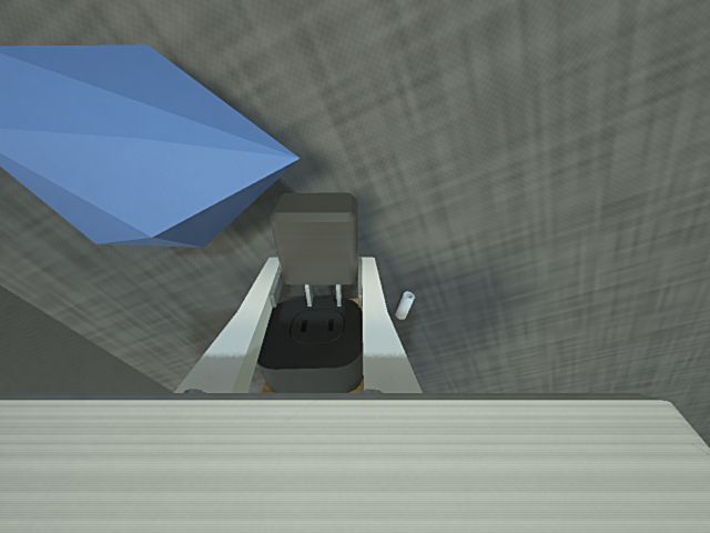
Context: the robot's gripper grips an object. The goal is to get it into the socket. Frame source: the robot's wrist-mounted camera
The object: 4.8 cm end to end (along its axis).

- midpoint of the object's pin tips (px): (325, 301)
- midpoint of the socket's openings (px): (317, 325)
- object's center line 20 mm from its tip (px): (321, 266)
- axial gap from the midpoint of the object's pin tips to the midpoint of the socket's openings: 15.3 mm
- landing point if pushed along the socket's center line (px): (329, 324)
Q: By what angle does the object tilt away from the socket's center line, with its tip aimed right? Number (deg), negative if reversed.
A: -3
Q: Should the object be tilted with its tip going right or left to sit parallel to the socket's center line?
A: right
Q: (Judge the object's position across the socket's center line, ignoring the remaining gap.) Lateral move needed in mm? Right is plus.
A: -5.5 mm
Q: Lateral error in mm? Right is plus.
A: 5.5 mm
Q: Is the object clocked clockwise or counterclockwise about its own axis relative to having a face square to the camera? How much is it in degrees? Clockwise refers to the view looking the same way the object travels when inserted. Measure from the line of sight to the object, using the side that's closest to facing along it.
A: clockwise, 9°
